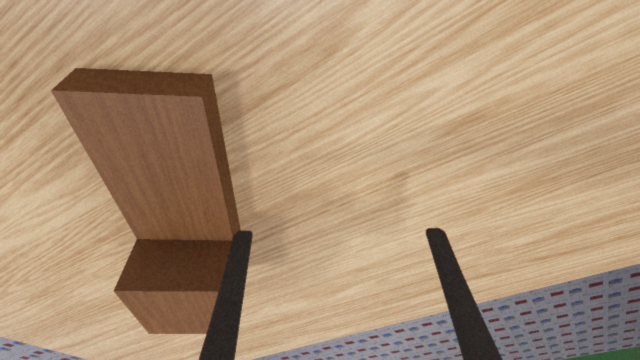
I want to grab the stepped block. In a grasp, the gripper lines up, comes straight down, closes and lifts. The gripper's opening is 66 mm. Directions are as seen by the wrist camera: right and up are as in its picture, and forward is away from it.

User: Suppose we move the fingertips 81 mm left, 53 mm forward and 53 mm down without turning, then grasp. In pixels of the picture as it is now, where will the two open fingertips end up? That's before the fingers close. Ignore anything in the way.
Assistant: [123, 315] and [246, 312]

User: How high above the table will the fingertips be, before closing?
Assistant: 38 mm

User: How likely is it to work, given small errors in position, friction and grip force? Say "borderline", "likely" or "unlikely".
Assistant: likely

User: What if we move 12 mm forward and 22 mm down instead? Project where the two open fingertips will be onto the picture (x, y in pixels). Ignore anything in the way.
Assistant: [258, 282] and [416, 279]

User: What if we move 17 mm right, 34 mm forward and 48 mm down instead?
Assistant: [301, 322] and [437, 319]

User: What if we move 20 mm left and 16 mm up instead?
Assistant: [199, 190] and [372, 188]
